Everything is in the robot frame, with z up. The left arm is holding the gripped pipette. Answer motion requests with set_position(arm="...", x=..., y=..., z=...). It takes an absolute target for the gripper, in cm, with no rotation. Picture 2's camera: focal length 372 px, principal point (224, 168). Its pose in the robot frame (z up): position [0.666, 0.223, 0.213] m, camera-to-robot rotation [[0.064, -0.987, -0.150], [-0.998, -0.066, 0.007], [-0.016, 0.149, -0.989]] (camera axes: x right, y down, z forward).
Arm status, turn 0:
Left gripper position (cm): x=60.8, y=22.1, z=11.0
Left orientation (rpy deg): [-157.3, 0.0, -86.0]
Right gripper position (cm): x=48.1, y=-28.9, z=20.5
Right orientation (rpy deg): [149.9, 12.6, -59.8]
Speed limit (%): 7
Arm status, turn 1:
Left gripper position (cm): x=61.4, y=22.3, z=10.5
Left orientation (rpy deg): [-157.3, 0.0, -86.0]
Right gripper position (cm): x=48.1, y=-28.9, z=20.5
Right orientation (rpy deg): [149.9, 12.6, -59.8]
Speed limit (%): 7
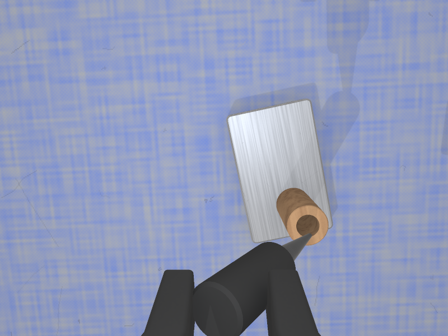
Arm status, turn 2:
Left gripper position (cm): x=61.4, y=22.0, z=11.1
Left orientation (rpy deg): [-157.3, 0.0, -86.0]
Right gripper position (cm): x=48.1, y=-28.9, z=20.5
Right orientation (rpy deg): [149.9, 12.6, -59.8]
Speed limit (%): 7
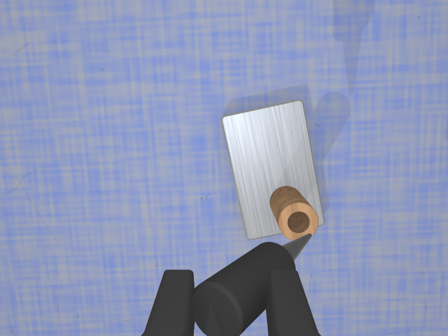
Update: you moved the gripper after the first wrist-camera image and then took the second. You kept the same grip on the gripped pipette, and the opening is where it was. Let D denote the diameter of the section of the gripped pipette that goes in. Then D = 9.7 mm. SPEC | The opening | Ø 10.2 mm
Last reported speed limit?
7%
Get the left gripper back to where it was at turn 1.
set_position(arm="left", x=61.4, y=22.3, z=10.5)
